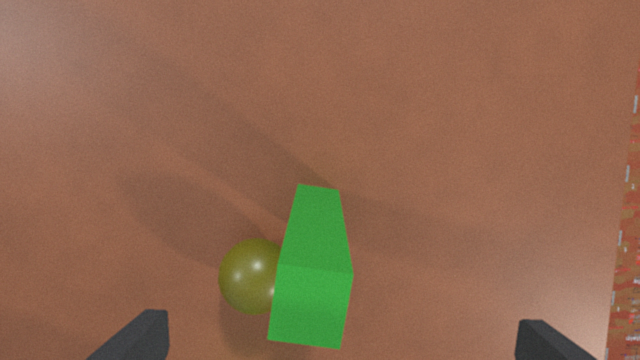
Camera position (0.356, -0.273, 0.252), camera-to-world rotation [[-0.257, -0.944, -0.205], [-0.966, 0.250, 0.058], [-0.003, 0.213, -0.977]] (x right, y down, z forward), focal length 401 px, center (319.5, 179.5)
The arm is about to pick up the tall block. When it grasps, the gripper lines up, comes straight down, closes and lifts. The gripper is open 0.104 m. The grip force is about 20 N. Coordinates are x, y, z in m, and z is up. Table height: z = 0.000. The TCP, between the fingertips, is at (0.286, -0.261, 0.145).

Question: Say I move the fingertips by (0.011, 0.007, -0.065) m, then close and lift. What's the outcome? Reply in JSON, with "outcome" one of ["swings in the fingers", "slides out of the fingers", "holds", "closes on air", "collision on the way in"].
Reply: {"outcome": "holds"}
